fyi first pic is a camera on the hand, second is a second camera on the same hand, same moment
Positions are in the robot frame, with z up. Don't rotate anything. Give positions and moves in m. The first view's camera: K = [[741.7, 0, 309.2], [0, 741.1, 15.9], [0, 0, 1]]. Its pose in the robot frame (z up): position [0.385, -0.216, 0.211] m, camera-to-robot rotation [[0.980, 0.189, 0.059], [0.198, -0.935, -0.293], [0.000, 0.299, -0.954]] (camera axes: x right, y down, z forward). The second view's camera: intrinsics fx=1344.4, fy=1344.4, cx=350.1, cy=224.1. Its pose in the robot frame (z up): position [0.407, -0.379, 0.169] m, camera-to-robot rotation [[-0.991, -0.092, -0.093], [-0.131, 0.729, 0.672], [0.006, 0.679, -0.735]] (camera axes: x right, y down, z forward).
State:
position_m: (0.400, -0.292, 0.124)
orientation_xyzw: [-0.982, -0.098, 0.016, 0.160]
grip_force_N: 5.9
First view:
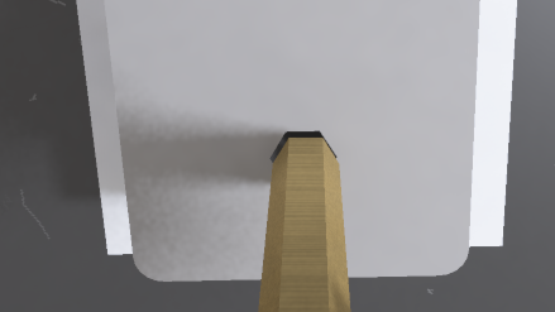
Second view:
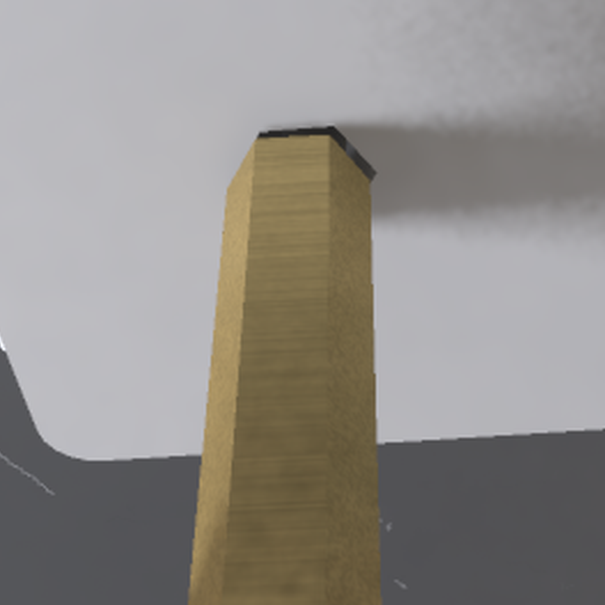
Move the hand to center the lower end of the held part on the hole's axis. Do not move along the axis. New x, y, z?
(0.399, -0.292, 0.124)
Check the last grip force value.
5.9 N
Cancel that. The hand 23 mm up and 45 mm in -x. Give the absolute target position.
(0.355, -0.292, 0.147)
